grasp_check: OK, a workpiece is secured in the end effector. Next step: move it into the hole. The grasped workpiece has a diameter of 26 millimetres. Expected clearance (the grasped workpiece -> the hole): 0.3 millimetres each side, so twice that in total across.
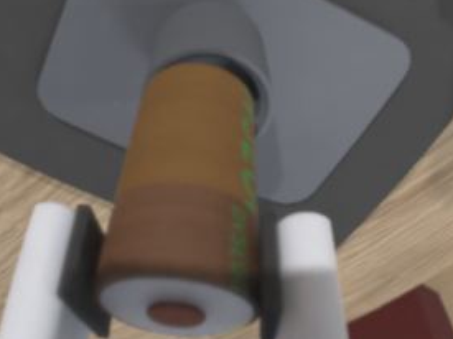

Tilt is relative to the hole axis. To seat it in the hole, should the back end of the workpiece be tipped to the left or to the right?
right

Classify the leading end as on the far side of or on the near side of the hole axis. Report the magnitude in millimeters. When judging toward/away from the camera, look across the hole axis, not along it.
Near side, 3.5 mm

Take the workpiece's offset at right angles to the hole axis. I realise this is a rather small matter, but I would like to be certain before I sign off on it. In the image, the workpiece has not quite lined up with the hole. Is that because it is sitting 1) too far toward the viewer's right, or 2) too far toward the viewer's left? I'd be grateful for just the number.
2

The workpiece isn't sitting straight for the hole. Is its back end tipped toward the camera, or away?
Away

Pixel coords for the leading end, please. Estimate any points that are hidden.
(197, 107)

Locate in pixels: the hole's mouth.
(207, 107)

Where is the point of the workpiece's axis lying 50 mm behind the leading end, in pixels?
(176, 311)

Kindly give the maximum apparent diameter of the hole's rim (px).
107 px

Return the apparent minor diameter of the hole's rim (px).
87 px

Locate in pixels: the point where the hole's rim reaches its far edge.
(205, 148)

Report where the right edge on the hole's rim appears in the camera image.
(260, 110)

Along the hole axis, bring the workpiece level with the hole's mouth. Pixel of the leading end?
(198, 95)
